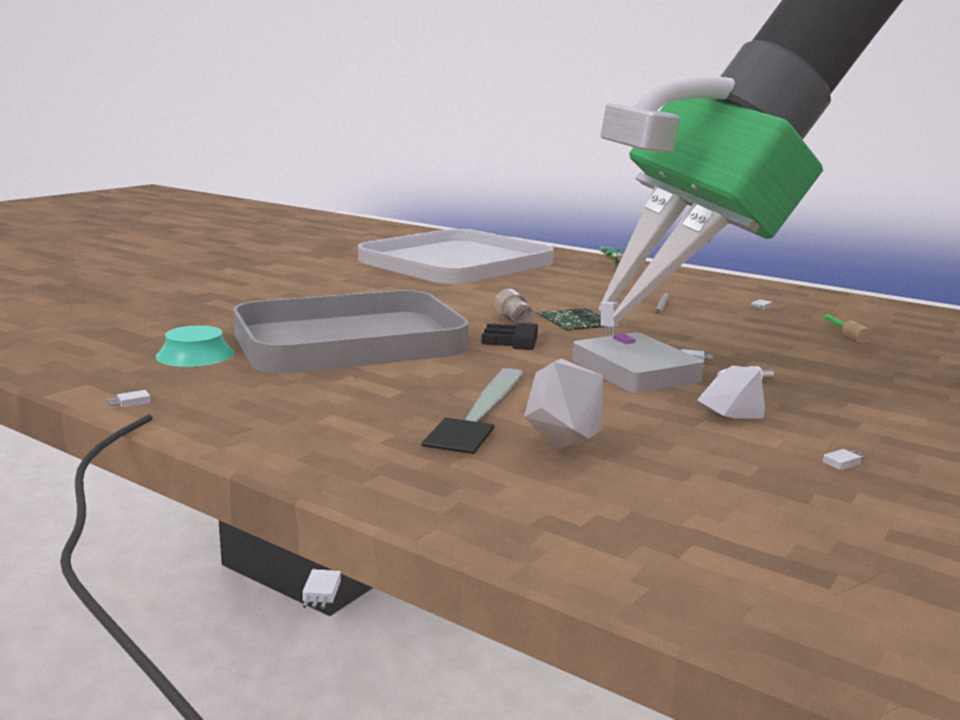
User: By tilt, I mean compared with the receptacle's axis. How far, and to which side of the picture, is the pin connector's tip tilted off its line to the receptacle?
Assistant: 4.9° to the right
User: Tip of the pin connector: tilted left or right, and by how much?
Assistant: Right by 4.9°
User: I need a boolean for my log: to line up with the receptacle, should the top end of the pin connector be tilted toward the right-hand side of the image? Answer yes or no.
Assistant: yes
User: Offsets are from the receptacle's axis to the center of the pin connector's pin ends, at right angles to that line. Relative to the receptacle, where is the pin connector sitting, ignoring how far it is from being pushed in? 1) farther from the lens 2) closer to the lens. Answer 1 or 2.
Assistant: 2
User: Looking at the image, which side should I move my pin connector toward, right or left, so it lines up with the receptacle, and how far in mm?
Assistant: Right, 10.4 mm
